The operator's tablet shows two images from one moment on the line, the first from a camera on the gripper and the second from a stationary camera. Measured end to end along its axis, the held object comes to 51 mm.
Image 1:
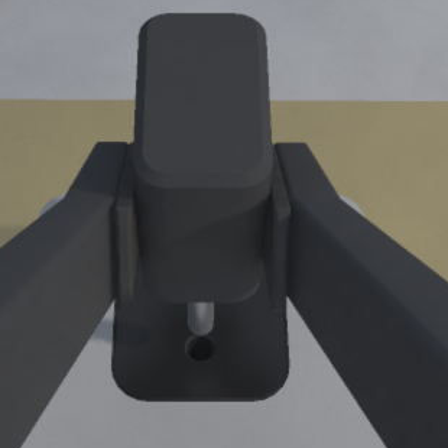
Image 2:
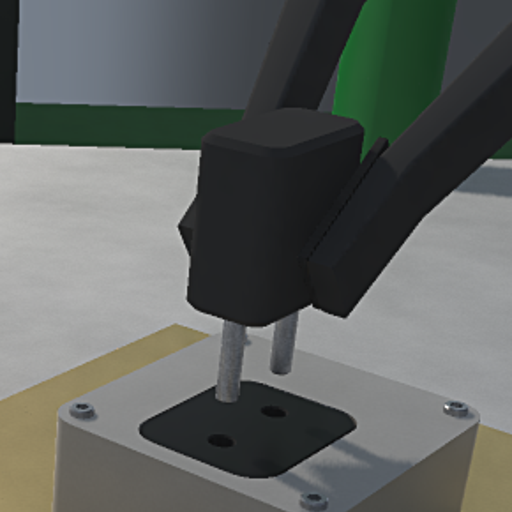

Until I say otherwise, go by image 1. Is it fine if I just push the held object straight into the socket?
Yes. It's lined up and straight, so slide it straight in.
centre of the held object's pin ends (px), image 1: (200, 278)
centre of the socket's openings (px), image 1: (200, 301)
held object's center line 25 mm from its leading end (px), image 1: (201, 197)
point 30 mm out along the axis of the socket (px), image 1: (201, 211)
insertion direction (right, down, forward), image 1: [-0.02, 0.56, 0.83]
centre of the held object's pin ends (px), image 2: (253, 385)
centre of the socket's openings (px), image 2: (248, 425)
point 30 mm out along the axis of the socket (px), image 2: (266, 283)
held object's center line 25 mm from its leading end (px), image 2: (268, 264)
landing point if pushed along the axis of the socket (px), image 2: (248, 425)
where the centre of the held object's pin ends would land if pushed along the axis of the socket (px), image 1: (200, 302)
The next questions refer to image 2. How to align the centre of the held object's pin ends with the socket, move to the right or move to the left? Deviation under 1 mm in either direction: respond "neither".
neither
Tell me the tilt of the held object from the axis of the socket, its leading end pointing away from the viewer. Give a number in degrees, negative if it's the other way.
0
